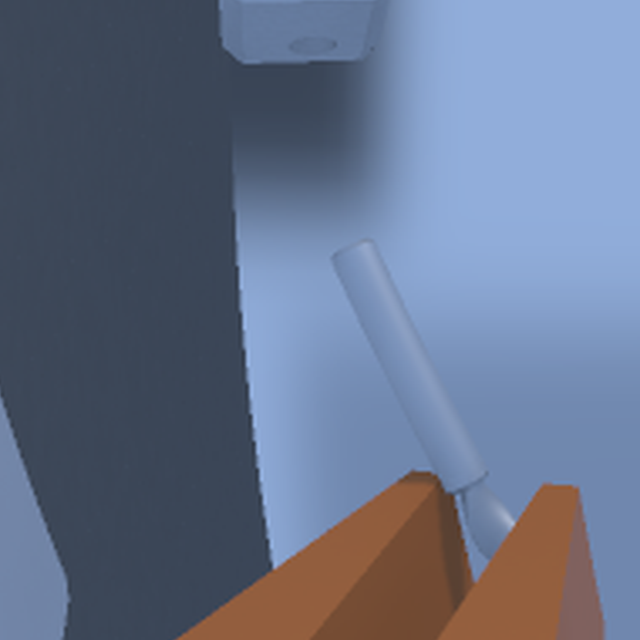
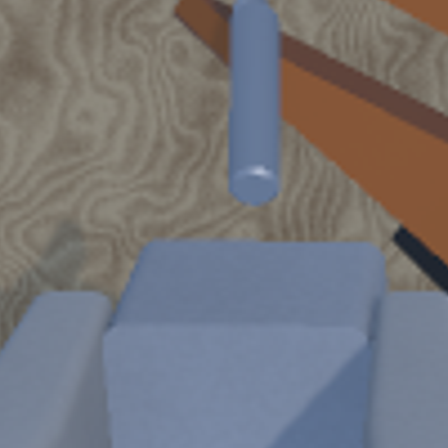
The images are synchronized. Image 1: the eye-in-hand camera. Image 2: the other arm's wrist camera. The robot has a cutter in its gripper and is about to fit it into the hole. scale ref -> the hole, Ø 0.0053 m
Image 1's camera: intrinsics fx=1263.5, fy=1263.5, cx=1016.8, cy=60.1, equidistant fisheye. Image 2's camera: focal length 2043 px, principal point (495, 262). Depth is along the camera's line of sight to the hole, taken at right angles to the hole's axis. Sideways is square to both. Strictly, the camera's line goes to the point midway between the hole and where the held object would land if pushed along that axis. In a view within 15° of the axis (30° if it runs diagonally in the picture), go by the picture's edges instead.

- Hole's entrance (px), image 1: (312, 46)
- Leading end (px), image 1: (350, 246)
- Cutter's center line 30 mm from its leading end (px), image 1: (487, 517)
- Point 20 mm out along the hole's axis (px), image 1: (326, 236)
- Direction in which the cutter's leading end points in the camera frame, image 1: [-0.43, -0.90, -0.02]
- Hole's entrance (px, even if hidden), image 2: (226, 311)
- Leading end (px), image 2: (254, 190)
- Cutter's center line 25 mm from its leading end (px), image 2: (255, 26)
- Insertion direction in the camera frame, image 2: [-0.03, 0.43, -0.90]
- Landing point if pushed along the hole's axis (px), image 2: (222, 287)
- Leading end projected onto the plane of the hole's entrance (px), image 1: (334, 46)
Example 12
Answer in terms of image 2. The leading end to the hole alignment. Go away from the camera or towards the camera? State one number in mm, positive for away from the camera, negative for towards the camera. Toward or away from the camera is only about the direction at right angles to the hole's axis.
+2.2
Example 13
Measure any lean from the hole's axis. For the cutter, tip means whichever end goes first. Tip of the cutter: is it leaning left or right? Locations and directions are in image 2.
Right.
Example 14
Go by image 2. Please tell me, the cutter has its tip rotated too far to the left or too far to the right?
Too far to the right.
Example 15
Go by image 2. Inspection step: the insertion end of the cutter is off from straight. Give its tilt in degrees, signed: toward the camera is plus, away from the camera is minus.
-16.8°
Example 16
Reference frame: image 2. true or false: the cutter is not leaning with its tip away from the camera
false
